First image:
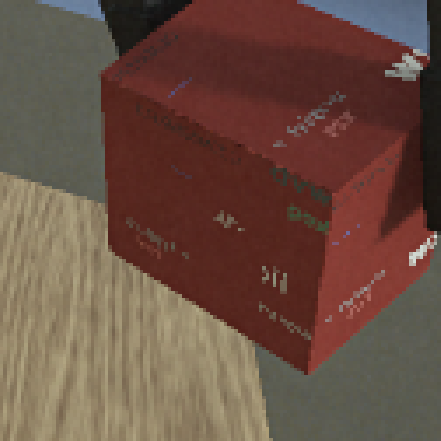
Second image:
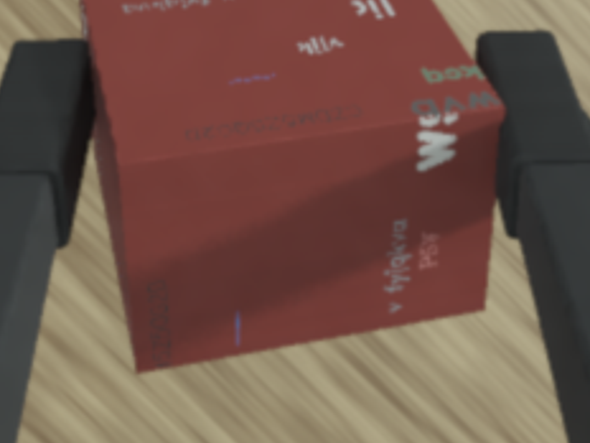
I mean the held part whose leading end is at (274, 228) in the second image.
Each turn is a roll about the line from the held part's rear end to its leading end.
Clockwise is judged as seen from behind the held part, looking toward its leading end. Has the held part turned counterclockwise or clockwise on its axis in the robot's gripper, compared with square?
counterclockwise
